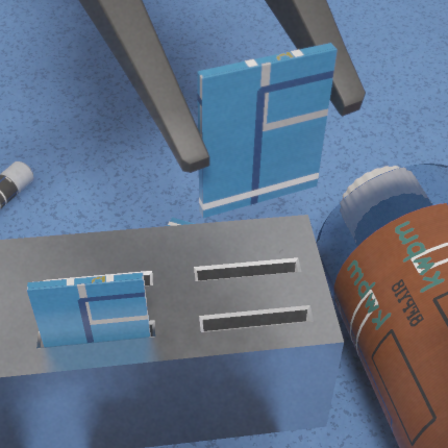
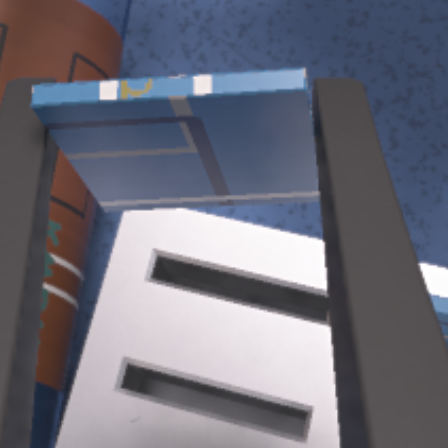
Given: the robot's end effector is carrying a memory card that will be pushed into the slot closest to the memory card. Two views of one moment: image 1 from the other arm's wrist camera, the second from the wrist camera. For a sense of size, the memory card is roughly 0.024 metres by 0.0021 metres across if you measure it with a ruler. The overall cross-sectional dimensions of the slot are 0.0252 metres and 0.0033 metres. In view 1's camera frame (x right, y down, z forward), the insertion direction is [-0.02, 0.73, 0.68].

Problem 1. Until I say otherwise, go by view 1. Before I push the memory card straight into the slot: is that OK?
Not yet. Twist the memory card 15° clockwise, as seen from its rear end. Shift the memory card 0.8 mm right and 1.3 mm away from the camera. Then push it straight in.

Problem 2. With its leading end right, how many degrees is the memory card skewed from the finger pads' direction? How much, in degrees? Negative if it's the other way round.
-8

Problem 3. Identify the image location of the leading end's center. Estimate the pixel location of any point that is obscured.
(259, 199)

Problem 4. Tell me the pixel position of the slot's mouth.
(256, 318)

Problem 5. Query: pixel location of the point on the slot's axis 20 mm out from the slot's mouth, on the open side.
(259, 262)

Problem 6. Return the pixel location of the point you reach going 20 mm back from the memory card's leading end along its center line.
(265, 117)

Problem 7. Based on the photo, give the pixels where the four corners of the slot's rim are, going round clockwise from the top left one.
(202, 317), (307, 307), (310, 319), (203, 329)

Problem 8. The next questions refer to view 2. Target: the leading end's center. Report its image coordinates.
(213, 197)

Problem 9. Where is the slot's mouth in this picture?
(239, 286)

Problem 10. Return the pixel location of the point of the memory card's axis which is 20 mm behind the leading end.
(186, 134)

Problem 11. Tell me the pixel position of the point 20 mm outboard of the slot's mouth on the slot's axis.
(222, 251)

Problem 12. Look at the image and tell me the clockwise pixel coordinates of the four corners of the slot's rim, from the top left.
(156, 253), (331, 296), (326, 320), (149, 277)

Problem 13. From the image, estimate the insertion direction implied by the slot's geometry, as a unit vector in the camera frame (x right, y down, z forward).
[0.14, 0.48, 0.87]

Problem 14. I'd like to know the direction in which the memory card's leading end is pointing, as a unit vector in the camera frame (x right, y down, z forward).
[0.15, 0.49, 0.86]

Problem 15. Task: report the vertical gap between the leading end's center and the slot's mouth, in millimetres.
40.4

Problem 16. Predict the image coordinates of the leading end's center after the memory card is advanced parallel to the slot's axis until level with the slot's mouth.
(248, 280)

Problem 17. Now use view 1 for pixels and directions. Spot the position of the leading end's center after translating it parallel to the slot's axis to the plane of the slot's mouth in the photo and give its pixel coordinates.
(252, 323)
